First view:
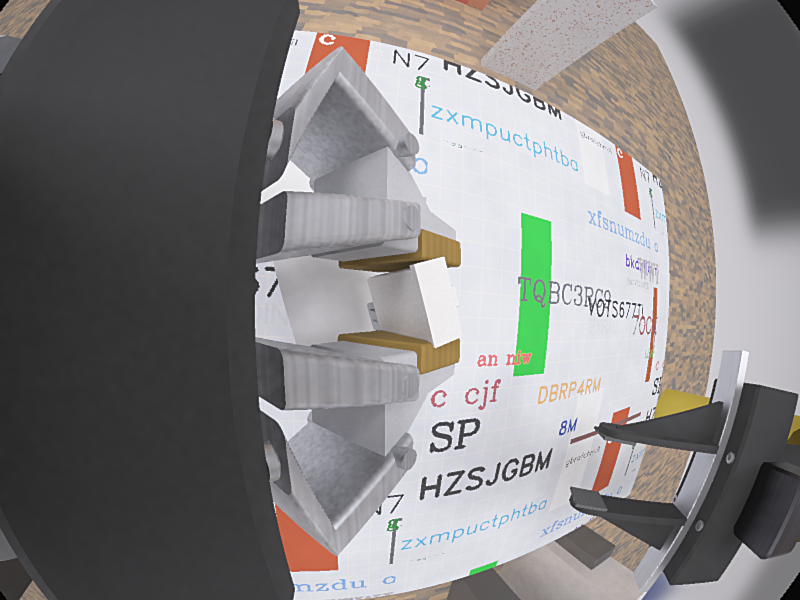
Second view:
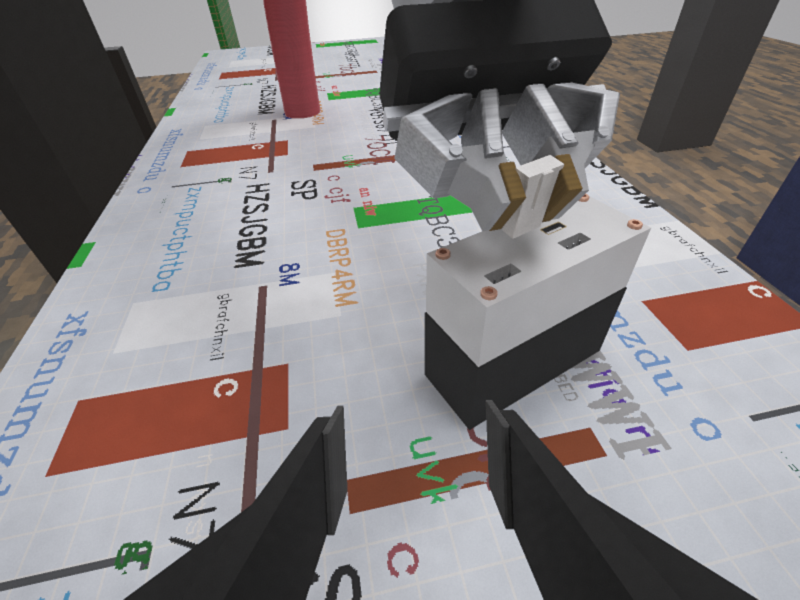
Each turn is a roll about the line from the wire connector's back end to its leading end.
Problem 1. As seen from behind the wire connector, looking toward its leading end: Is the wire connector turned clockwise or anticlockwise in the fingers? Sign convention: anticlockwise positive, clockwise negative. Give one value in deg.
16.6

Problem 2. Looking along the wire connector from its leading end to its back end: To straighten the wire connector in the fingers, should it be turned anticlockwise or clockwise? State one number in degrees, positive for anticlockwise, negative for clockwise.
16.6
